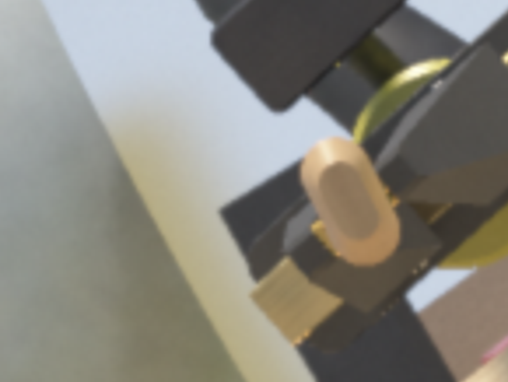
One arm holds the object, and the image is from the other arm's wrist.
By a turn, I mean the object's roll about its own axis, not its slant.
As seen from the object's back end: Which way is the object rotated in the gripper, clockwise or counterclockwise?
counterclockwise

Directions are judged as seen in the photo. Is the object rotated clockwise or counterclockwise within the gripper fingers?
clockwise
